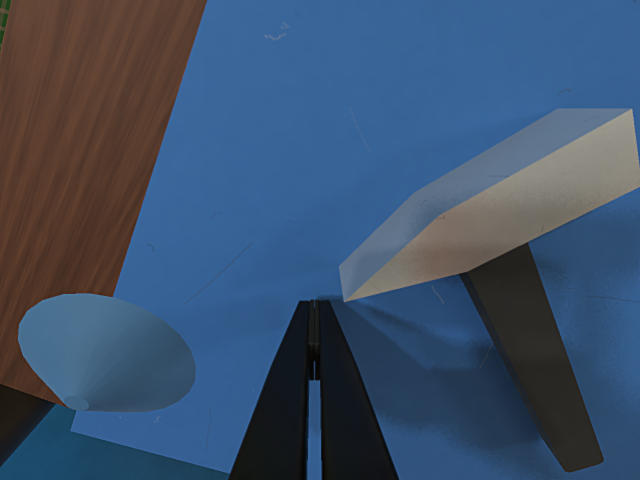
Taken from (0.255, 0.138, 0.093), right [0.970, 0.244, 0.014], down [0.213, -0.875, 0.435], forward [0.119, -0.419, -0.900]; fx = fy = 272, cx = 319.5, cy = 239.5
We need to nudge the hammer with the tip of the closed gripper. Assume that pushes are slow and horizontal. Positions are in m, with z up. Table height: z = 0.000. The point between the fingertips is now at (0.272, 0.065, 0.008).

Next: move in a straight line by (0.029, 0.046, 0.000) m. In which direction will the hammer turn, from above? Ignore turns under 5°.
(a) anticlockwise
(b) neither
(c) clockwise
c

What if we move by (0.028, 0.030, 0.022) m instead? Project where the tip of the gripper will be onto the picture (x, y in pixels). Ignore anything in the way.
(430, 308)

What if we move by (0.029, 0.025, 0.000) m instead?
(405, 280)

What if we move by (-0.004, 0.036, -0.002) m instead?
(328, 233)
